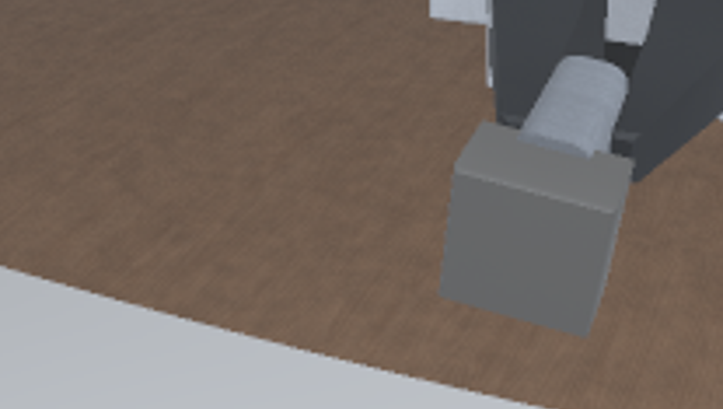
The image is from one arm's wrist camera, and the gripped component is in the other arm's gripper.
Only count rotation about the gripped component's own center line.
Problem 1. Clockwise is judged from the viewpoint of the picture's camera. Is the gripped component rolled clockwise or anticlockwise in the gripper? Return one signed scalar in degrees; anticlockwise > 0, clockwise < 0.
-7
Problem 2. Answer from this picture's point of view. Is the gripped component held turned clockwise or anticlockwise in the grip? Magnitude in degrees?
clockwise, 7°
